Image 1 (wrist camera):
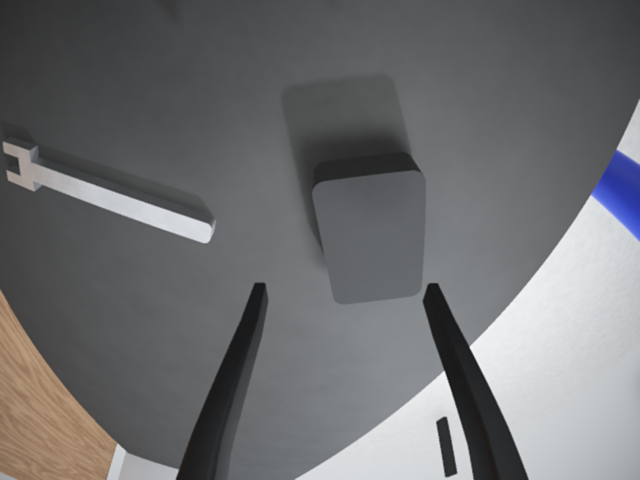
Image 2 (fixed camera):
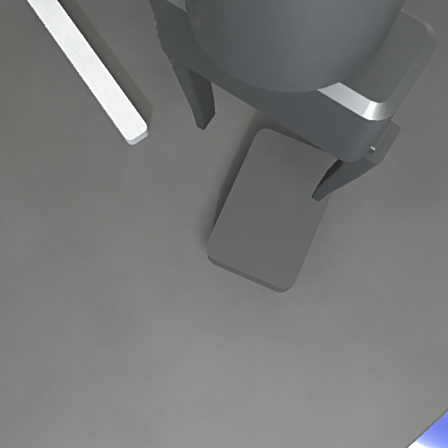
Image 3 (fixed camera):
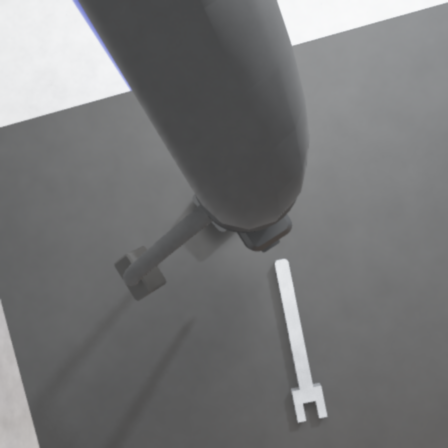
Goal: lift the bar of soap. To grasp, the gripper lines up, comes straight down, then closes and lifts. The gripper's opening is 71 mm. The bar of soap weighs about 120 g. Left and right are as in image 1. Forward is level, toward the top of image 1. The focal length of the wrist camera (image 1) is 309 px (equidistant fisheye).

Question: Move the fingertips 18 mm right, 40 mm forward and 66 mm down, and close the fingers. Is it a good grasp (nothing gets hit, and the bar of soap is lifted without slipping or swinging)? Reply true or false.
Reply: false

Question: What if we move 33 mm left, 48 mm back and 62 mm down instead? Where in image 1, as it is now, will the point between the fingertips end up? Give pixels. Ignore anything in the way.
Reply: (291, 277)

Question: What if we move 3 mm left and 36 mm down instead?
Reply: (338, 244)

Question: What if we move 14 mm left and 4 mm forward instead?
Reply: (316, 286)

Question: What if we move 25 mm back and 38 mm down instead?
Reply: (341, 276)

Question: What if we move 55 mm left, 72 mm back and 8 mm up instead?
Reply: (249, 381)

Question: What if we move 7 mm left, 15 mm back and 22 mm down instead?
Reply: (330, 283)

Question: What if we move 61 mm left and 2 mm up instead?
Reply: (211, 293)

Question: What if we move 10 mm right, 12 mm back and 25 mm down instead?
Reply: (363, 275)
